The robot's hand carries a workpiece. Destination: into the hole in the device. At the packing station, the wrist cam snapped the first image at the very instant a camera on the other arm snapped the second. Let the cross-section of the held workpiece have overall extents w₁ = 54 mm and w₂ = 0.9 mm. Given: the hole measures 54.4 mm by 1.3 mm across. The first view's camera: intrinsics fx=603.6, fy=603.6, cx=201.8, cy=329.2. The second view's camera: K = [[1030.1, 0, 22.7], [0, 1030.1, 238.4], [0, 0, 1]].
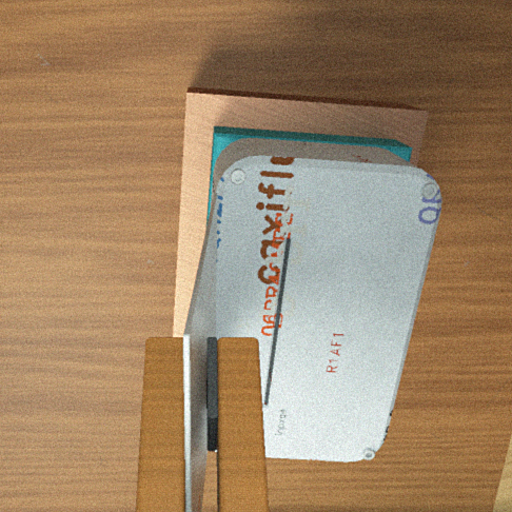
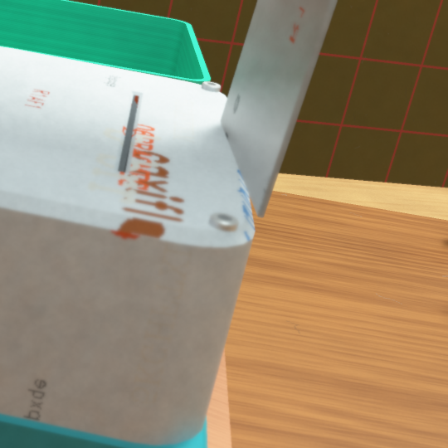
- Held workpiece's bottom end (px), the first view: x=214, y=286
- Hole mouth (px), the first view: x=276, y=328
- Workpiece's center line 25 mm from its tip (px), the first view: x=209, y=324
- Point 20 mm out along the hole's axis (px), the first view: x=285, y=359
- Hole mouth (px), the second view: x=130, y=126
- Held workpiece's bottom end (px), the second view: x=238, y=163
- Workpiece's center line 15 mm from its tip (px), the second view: x=265, y=80
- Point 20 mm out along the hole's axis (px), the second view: x=152, y=18
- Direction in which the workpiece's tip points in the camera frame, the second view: [-0.22, 0.90, 0.37]
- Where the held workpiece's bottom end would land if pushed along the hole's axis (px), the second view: x=237, y=165
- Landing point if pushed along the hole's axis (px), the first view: x=214, y=286
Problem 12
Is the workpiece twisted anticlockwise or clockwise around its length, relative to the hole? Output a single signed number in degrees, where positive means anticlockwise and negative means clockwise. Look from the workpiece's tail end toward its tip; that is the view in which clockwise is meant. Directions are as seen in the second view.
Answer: 4
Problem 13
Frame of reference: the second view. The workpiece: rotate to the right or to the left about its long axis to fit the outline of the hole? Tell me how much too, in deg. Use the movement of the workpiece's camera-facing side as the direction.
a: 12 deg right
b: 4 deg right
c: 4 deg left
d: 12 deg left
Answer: c
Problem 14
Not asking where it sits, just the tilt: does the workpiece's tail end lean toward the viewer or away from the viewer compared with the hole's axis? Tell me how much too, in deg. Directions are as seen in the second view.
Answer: 1 deg away
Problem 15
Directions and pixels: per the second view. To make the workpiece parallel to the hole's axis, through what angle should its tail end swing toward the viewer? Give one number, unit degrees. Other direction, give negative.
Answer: 1
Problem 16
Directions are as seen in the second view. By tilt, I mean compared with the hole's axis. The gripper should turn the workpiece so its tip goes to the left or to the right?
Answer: So the tip goes to the right.
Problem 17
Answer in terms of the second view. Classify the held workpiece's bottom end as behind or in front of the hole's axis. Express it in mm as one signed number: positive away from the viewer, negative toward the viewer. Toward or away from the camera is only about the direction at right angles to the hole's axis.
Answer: -10.7
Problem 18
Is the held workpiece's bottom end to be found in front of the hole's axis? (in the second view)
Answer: Yes
